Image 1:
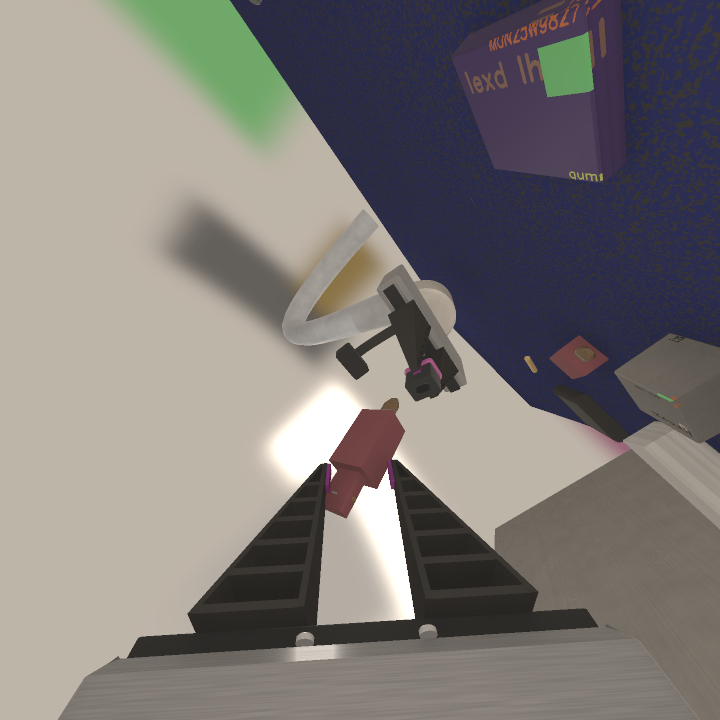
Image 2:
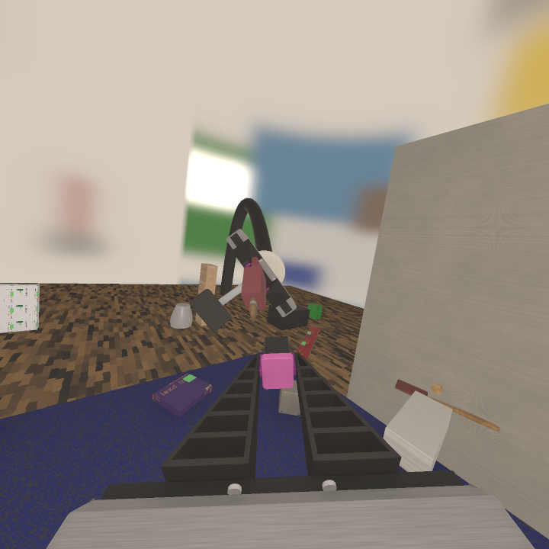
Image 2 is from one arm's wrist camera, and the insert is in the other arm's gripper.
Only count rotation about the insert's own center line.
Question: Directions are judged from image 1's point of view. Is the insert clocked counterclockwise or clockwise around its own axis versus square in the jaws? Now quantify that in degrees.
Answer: Counterclockwise, 31°
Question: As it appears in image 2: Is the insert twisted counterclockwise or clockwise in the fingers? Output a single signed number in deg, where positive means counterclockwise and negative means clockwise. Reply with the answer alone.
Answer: -31
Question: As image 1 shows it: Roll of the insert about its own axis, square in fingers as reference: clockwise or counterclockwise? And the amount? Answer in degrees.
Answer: Counterclockwise, 31°
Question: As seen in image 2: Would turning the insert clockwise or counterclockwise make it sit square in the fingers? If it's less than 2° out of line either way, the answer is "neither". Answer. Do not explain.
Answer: Counterclockwise
